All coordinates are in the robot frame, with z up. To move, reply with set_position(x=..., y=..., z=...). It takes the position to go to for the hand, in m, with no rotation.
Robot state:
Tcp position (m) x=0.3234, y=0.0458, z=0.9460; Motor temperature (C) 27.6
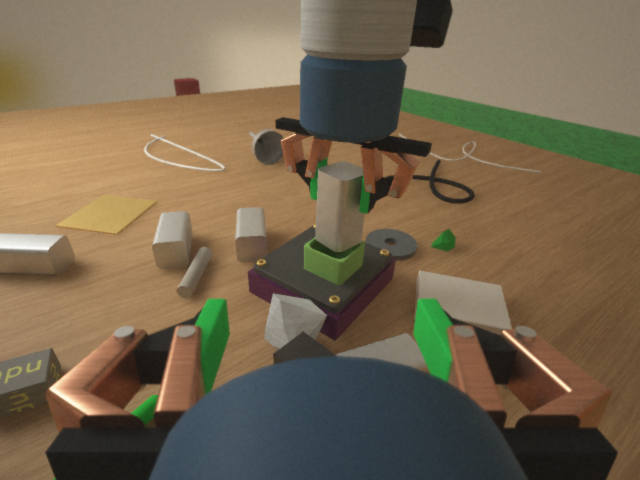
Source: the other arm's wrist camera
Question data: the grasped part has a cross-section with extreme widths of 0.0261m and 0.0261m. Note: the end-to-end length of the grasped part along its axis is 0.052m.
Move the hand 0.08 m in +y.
set_position(x=0.3234, y=0.1258, z=0.9460)
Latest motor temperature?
27.6 C
